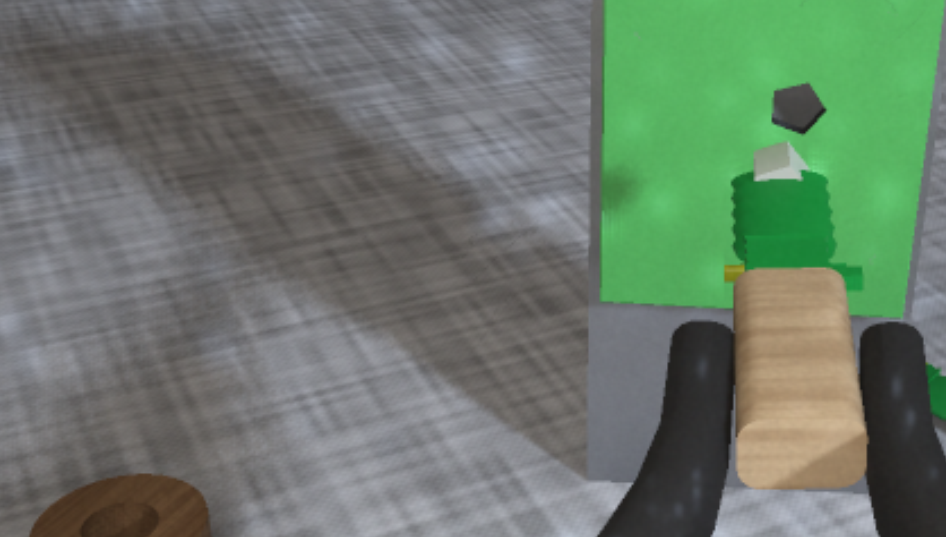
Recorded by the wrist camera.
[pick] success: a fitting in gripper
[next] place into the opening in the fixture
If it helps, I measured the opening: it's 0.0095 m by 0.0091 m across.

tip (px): x=777, y=161
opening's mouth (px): x=797, y=108
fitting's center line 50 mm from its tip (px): x=793, y=351
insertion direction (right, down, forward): [-0.03, -0.49, 0.87]
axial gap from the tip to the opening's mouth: 24.1 mm
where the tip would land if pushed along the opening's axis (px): x=776, y=98
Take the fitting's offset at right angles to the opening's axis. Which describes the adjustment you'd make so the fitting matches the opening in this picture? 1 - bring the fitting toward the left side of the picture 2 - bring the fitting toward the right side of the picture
2
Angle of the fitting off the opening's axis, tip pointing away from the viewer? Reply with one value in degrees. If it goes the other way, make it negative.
-2
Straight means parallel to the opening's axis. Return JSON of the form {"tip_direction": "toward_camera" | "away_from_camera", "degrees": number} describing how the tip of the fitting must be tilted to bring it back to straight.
{"tip_direction": "away_from_camera", "degrees": 2}
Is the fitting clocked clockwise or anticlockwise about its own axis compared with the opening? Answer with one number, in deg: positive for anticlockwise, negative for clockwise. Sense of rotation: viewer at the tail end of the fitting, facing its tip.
4
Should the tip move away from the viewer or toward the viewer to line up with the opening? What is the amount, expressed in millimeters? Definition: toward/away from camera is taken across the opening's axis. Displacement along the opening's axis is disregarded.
away, 2.0 mm
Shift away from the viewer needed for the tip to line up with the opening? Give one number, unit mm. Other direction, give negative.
2.0
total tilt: 3°
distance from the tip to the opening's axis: 4.0 mm
